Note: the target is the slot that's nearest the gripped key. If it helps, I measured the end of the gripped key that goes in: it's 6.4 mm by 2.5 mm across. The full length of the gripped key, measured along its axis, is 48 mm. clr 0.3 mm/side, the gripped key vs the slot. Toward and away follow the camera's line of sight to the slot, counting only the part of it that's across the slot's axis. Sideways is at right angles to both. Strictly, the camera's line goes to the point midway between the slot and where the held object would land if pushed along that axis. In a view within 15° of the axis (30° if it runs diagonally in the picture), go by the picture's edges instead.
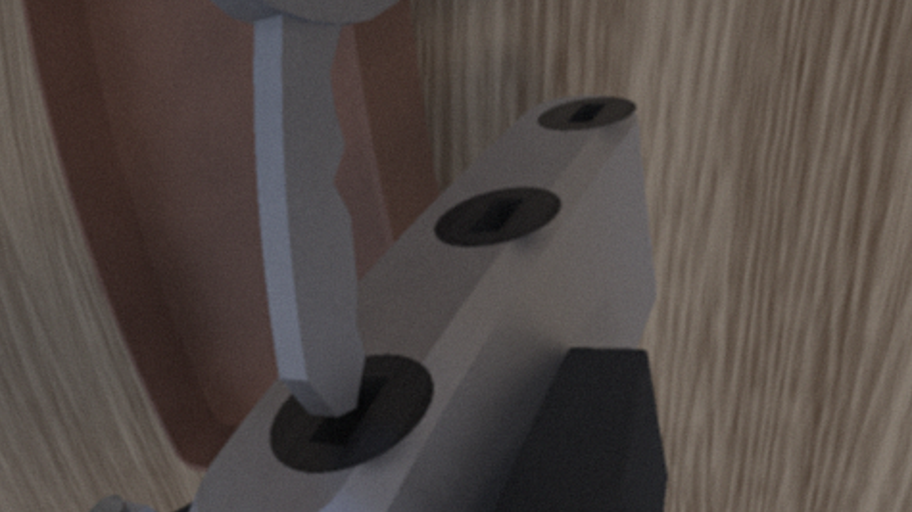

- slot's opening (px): [349, 409]
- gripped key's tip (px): [332, 410]
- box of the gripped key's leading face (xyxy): [310, 405, 355, 416]
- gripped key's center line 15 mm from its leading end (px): [305, 174]
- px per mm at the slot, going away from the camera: 8.1
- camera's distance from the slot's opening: 5.8 cm
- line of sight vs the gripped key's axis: 75°
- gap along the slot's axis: 1.2 mm
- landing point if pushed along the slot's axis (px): [339, 425]
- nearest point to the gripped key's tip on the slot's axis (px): [344, 395]
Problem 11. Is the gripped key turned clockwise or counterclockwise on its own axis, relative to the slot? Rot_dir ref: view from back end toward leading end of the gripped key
clockwise
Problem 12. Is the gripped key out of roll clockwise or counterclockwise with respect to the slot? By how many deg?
5° clockwise
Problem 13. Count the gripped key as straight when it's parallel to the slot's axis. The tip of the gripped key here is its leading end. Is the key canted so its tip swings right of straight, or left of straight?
Left
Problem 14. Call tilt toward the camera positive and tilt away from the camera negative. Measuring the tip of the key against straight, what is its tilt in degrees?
+17°
